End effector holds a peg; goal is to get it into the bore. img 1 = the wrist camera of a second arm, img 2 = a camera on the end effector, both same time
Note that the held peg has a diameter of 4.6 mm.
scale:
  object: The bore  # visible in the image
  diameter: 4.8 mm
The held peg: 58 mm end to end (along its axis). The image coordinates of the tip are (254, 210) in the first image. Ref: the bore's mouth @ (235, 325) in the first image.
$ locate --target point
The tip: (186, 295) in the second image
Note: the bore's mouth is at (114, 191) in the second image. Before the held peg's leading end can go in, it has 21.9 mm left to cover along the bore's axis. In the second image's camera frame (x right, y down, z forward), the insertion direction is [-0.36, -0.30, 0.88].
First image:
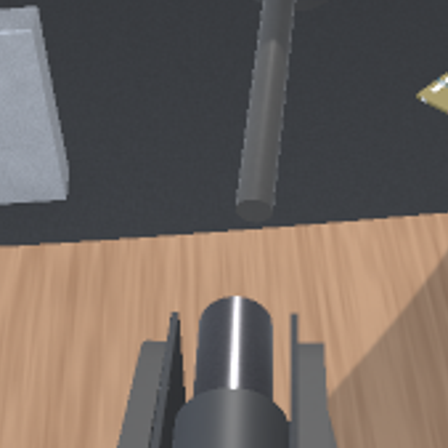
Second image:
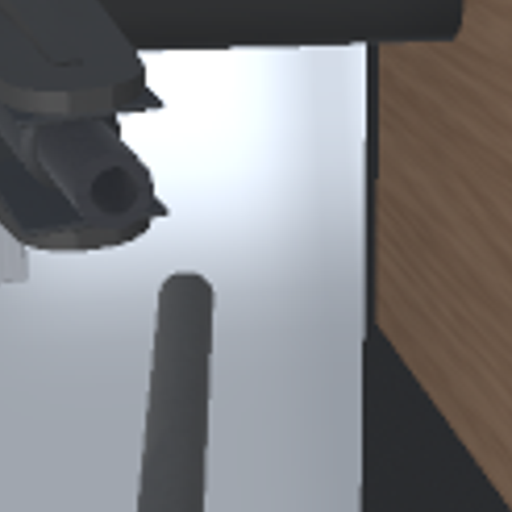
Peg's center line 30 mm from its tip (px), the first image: (274, 37)
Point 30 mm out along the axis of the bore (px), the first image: (241, 179)
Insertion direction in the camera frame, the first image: [0.02, 0.45, -0.89]
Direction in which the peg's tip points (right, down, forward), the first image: [-0.07, 0.73, -0.67]
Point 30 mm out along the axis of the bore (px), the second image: (221, 314)
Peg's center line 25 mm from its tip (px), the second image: (173, 469)
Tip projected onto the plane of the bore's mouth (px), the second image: (112, 208)
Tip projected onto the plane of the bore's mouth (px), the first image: (251, 323)

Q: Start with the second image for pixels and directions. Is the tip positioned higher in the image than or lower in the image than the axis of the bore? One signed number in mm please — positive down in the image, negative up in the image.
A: 1.7

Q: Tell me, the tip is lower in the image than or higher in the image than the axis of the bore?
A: Lower

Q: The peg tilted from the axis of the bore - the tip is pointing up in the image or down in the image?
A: Up

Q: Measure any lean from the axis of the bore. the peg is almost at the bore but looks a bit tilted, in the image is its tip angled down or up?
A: its tip is angled up.

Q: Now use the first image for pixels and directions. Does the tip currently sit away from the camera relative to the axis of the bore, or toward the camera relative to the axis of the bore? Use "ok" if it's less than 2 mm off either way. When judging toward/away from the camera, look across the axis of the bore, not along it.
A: ok

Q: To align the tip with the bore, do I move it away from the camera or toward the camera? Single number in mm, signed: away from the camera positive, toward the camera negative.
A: 0.4
